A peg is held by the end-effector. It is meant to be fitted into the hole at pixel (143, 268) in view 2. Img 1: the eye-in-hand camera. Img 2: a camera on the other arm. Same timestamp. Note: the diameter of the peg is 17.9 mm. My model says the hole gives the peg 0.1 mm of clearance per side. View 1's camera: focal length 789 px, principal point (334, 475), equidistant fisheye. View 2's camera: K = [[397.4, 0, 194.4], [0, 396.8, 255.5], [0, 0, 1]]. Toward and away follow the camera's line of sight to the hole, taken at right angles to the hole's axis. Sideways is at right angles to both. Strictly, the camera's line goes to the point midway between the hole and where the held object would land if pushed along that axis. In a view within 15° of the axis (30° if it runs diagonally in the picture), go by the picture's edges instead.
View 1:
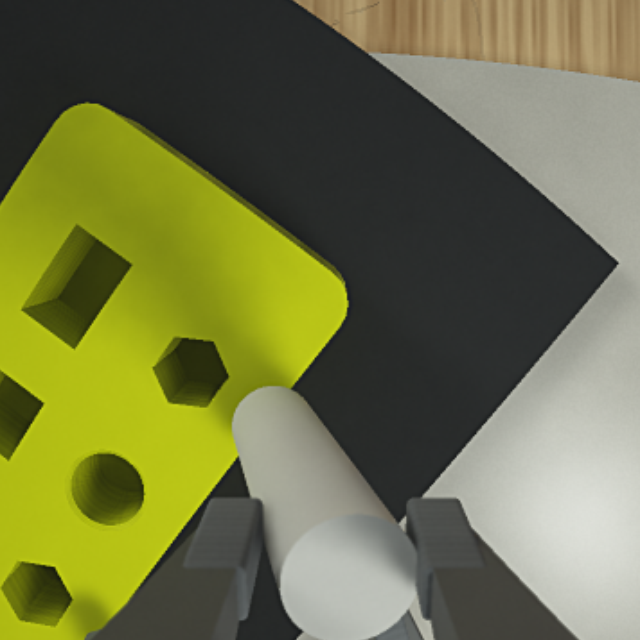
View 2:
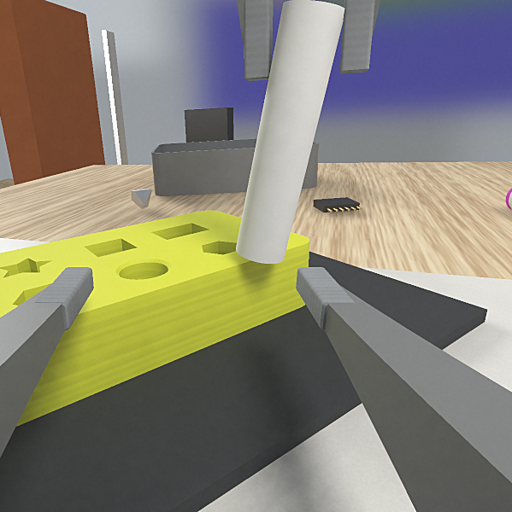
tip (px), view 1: (273, 426)
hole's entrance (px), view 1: (105, 491)
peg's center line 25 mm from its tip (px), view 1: (289, 458)
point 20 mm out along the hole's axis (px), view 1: (80, 522)
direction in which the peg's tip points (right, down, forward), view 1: [-0.20, -0.31, 0.93]
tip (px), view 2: (259, 253)
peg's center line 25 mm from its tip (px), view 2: (274, 187)
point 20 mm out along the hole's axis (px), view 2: (138, 215)
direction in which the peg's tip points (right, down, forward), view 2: [-0.14, 0.91, 0.40]
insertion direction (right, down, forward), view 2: [0.05, 0.94, 0.35]
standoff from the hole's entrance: 2.9 mm
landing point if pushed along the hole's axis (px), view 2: (259, 260)
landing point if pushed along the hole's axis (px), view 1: (274, 422)
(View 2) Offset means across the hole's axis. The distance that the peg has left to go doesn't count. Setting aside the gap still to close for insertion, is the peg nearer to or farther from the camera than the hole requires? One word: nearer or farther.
farther
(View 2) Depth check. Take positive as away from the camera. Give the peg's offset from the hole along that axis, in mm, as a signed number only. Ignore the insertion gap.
+2.4
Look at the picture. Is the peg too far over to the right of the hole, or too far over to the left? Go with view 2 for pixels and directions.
right
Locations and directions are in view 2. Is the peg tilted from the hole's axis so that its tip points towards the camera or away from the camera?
away
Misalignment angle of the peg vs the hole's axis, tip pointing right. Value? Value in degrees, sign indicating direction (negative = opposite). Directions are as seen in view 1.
-9.4
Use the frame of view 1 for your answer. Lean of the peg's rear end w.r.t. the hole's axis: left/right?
right
